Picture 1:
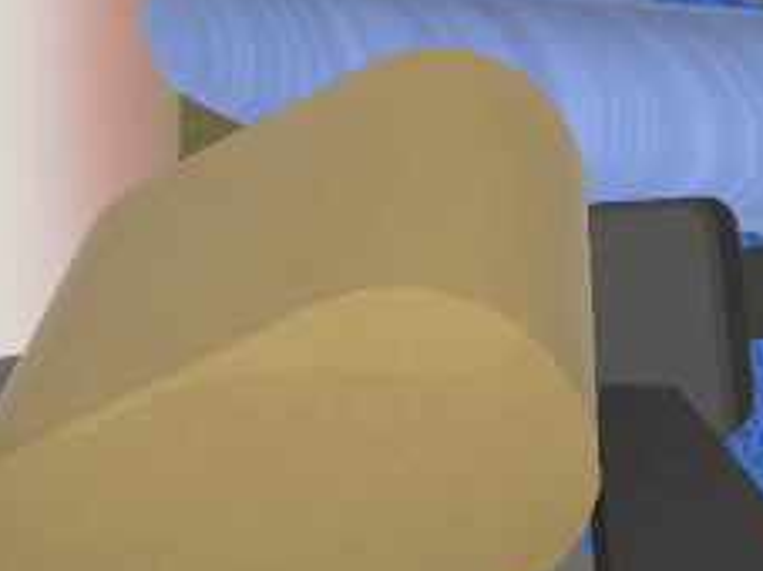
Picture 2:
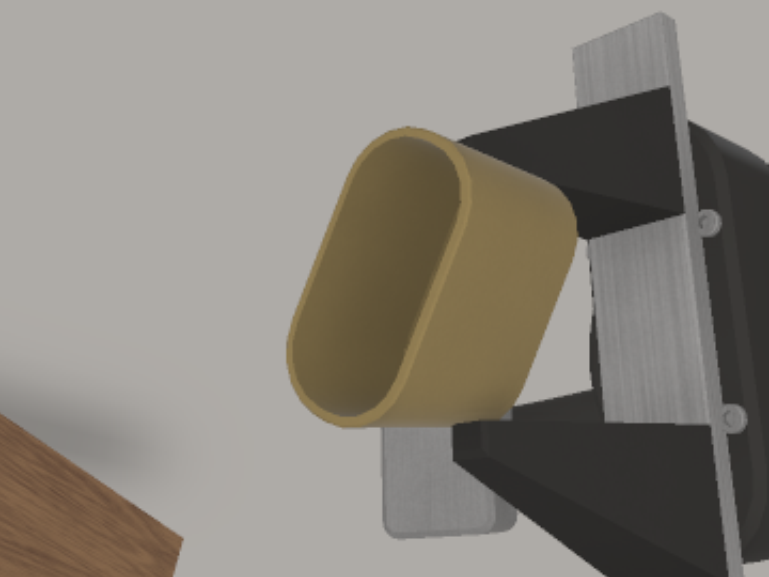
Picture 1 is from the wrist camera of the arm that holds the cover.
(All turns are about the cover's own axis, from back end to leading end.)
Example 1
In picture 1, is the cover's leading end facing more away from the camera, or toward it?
away

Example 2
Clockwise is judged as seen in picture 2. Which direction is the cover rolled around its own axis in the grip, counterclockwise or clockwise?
clockwise

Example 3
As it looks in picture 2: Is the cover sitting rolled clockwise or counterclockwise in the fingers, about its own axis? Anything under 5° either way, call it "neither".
clockwise
